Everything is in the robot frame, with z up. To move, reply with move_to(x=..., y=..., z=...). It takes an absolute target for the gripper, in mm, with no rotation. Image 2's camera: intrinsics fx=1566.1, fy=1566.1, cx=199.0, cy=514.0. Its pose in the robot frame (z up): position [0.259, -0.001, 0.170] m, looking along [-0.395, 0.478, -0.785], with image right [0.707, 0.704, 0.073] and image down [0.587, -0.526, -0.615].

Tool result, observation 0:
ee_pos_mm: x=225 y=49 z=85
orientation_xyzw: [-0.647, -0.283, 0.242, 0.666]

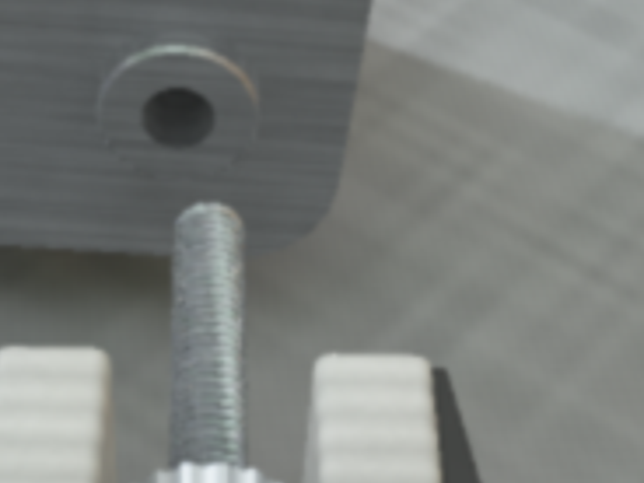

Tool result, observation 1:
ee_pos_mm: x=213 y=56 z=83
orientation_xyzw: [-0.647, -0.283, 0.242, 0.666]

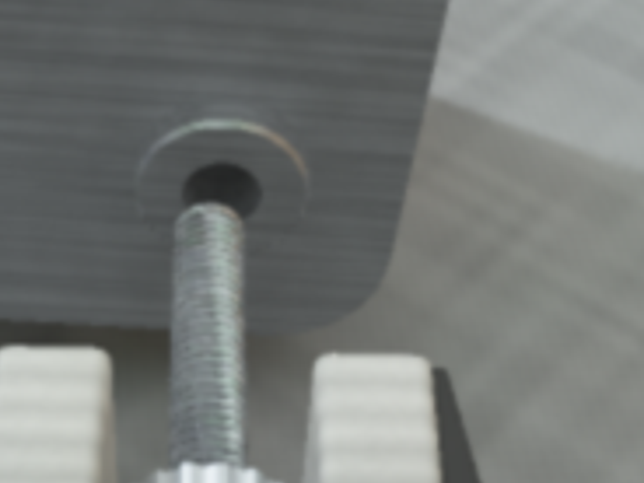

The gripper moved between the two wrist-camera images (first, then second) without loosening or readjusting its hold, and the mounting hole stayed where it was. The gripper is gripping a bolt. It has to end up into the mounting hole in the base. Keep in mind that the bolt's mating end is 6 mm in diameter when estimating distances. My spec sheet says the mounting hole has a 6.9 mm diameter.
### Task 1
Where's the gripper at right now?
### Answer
x=213 y=56 z=83

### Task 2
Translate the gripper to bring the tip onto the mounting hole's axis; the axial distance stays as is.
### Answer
move_to(x=214, y=57, z=83)
